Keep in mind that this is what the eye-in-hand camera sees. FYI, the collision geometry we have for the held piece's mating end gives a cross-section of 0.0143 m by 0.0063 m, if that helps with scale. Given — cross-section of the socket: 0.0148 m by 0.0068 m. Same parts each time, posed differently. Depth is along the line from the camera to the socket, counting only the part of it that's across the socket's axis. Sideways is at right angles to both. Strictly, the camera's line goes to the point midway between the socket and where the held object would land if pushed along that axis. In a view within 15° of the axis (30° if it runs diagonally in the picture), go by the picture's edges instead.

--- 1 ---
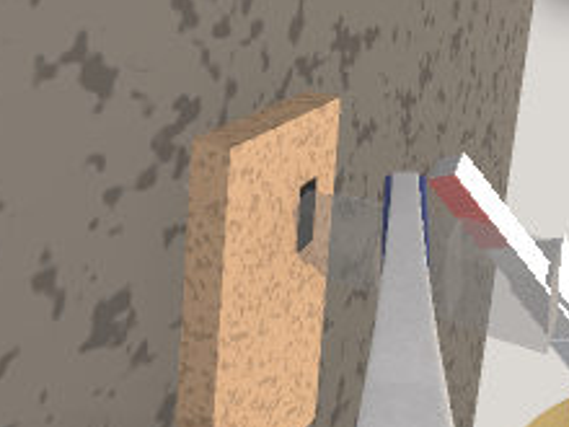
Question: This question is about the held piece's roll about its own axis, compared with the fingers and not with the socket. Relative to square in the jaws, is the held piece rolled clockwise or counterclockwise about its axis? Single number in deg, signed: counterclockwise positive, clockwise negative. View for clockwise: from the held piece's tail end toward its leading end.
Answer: 7

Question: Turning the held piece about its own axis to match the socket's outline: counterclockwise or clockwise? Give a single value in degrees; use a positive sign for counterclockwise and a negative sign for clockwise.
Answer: -21

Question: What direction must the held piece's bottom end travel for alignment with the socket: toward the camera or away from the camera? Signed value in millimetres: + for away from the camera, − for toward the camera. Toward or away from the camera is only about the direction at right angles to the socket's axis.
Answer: 0.4

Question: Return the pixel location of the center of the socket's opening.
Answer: (306, 214)

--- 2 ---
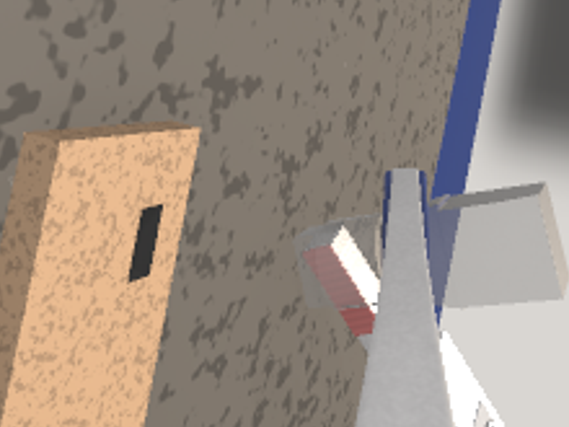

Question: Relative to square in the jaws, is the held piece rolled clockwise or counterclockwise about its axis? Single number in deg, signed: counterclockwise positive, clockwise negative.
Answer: -18

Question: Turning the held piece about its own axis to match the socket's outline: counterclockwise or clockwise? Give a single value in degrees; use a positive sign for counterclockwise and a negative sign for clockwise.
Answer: -9

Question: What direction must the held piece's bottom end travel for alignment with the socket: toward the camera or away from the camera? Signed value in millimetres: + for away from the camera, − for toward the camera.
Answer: -12.6

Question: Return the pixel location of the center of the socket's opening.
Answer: (145, 242)

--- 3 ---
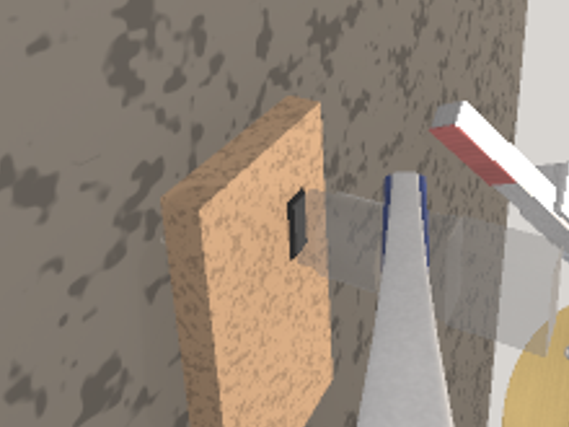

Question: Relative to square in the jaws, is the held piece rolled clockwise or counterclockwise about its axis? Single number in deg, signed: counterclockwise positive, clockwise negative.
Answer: 0

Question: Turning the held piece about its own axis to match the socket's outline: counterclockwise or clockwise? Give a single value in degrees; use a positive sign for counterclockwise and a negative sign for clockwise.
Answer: 0

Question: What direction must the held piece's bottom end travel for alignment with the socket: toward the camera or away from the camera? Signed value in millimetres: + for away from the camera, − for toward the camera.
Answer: 0.0

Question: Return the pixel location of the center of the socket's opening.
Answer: (297, 223)

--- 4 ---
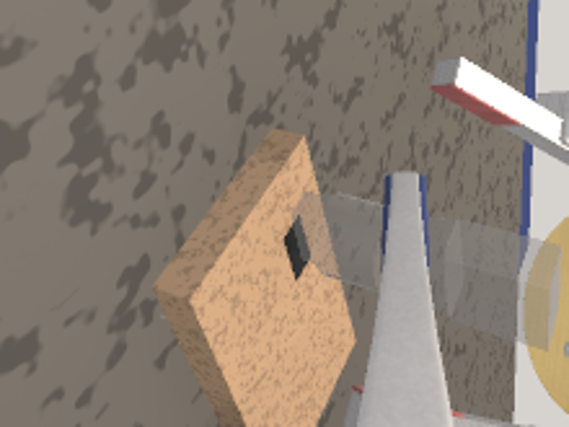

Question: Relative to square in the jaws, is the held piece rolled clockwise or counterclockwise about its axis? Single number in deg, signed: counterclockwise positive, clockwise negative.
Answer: 14

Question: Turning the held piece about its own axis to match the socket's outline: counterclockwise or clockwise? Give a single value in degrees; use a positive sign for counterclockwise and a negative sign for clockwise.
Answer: 1

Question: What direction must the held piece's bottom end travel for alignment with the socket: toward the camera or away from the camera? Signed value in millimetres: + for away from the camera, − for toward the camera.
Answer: 7.5

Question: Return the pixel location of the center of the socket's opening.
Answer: (297, 248)

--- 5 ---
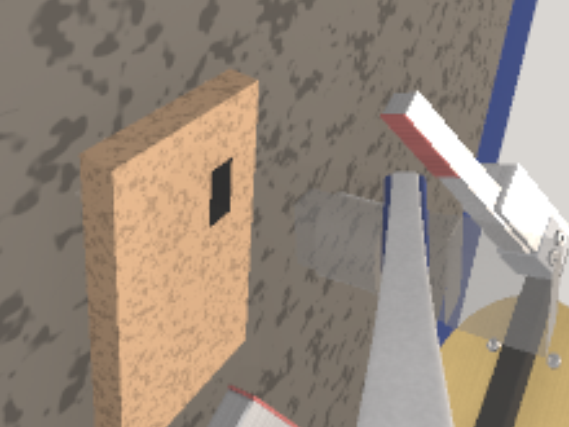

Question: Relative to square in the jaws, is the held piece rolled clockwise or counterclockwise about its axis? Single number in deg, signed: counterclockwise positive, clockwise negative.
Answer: -1

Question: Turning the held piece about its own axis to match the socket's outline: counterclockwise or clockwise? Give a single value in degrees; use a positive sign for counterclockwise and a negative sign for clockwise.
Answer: 0

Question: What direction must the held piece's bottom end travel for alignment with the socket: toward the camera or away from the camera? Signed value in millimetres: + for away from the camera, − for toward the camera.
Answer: -1.1

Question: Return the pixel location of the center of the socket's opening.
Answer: (220, 192)

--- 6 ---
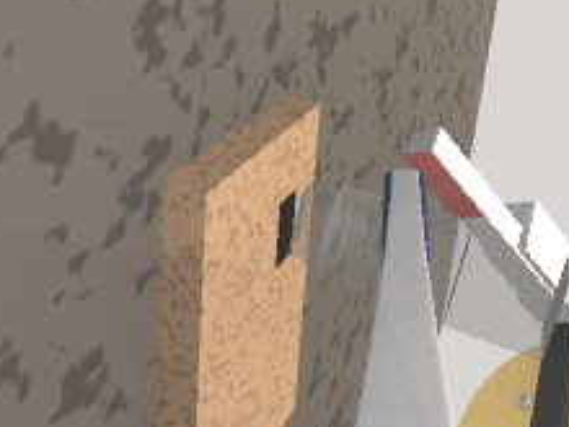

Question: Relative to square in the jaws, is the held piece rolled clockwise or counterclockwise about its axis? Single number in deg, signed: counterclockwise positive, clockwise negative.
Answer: -5

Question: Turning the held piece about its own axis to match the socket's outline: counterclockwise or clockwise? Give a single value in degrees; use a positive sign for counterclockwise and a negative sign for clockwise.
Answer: -1

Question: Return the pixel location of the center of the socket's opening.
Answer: (285, 228)

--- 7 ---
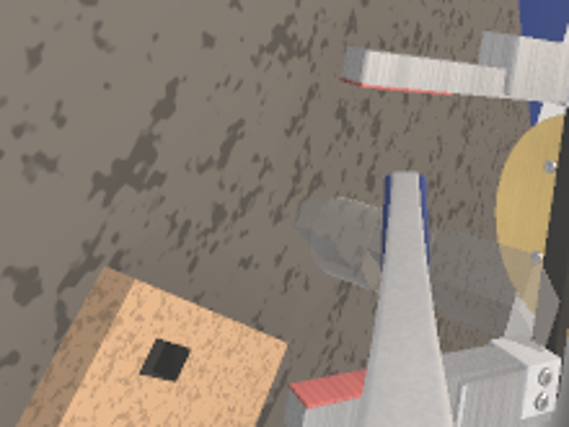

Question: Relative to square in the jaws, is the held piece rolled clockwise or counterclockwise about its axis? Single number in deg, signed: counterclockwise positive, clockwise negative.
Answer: 29

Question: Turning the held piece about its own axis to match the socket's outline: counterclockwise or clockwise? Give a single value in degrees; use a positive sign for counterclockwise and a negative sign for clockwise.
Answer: 10

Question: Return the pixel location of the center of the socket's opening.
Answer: (166, 360)

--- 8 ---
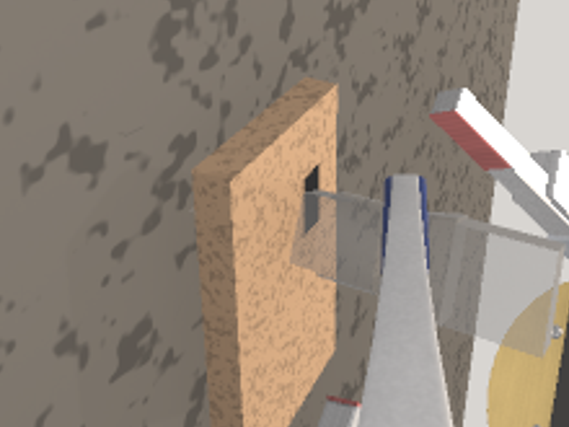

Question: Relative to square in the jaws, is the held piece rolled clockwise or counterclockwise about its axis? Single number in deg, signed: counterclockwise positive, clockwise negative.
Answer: -28

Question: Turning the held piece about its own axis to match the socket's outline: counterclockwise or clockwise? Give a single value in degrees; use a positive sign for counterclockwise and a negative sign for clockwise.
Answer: 28

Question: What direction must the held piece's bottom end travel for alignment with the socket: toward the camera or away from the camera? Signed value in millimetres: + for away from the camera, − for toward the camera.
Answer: 5.5

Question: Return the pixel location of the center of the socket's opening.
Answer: (312, 199)
